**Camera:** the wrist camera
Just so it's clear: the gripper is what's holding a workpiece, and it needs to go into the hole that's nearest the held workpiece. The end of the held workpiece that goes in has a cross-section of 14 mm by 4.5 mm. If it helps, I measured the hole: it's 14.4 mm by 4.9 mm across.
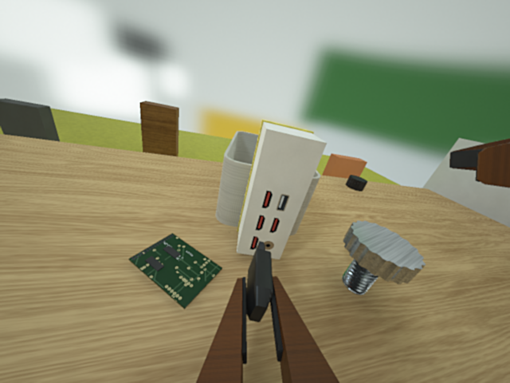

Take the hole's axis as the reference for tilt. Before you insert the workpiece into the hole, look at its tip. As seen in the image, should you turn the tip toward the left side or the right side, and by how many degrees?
The left side, 3 degrees
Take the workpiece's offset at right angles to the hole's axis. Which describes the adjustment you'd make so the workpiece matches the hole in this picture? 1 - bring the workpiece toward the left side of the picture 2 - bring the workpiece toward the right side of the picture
2
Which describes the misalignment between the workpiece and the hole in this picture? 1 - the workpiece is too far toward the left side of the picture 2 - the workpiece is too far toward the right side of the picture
1
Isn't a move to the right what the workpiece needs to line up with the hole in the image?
Yes
